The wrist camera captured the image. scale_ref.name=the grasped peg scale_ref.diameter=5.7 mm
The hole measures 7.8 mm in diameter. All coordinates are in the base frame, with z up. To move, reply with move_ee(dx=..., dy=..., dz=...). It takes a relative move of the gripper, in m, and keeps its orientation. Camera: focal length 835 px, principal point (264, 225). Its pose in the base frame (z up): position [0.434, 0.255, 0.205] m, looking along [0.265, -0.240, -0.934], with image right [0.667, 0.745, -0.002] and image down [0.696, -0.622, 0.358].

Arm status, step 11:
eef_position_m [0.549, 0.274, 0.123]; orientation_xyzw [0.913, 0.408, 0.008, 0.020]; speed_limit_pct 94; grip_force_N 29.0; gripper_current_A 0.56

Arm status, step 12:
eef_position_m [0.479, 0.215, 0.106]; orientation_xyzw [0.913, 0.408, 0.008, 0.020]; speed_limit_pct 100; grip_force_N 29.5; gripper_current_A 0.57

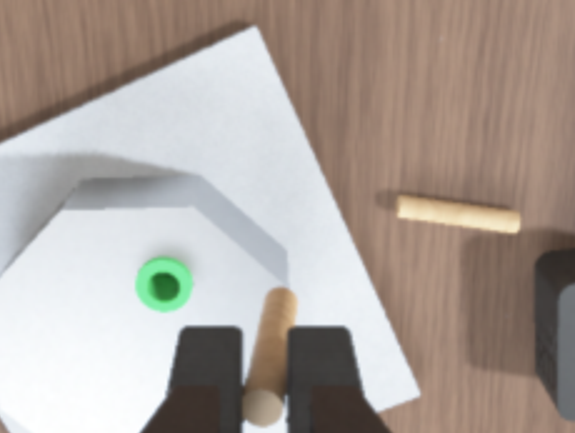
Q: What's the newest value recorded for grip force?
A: 29.5 N
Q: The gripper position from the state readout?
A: [0.479, 0.215, 0.106]
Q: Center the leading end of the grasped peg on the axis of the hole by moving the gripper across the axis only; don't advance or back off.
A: move_ee(dx=-0.001, dy=-0.034, dz=0.000)
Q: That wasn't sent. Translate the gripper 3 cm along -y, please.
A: move_ee(dx=0.000, dy=-0.030, dz=0.000)
